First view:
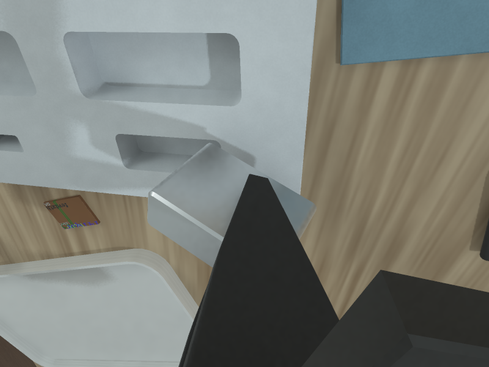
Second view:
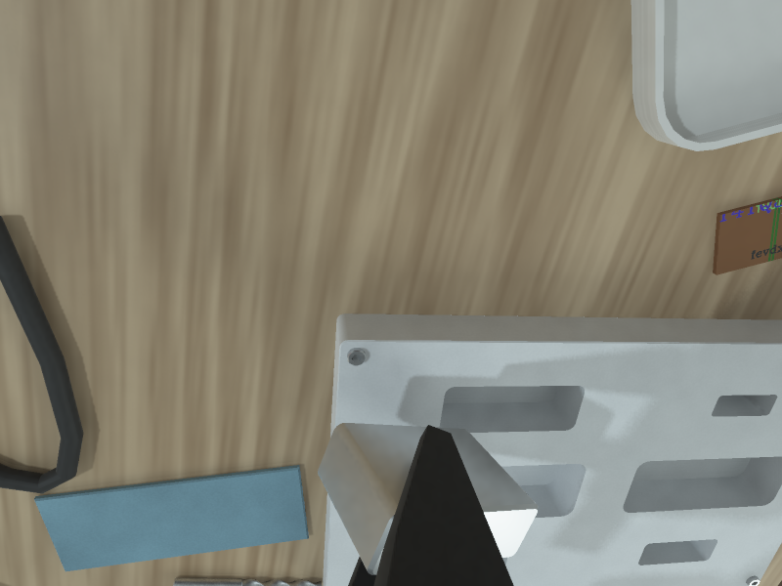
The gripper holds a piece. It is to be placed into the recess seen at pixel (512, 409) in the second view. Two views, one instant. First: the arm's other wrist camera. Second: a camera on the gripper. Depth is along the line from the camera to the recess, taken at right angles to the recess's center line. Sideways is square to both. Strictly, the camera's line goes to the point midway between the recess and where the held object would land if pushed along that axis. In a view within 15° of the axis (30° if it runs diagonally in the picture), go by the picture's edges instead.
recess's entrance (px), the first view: (169, 155)
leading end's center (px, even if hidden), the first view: (255, 186)
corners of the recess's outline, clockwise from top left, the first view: (113, 133), (220, 140), (223, 177), (124, 168)
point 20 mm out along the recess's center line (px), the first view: (152, 179)
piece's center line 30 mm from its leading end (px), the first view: (215, 234)
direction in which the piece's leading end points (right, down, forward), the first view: [0.49, -0.55, 0.68]
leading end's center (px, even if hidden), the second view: (396, 449)
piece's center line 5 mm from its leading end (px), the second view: (404, 459)
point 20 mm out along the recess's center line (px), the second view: (534, 448)
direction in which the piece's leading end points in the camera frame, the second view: [-0.45, -0.39, 0.80]
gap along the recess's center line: 19 mm
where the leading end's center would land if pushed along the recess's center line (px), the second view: (388, 412)
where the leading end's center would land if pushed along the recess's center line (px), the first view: (262, 162)
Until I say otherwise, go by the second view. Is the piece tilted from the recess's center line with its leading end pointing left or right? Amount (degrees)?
left, 17°
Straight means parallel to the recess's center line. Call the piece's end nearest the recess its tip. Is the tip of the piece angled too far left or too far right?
Too far left
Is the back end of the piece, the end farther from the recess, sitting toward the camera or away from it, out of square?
Away from it
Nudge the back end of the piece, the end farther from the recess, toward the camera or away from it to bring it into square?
Toward the camera
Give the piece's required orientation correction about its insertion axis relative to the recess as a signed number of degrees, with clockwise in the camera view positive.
-18°
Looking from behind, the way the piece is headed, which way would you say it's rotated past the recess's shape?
Clockwise.
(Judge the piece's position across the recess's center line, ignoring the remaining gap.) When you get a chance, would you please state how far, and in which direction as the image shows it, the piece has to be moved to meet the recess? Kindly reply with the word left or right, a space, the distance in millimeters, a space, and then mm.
right 41 mm
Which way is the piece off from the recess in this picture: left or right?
left
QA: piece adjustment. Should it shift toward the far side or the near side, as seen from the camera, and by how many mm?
Far side, 19 mm
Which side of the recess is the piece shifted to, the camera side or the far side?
The camera side, 19 mm.
